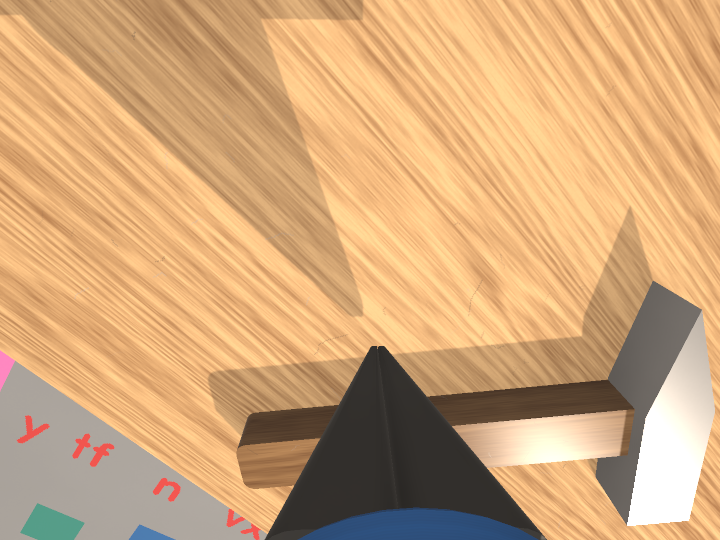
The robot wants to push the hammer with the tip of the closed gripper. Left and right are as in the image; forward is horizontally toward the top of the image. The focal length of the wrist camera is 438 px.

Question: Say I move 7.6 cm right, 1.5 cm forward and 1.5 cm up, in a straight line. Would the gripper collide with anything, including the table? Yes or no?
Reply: No

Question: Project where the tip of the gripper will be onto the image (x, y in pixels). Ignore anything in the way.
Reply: (615, 332)

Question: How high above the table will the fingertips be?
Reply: 2.5 cm
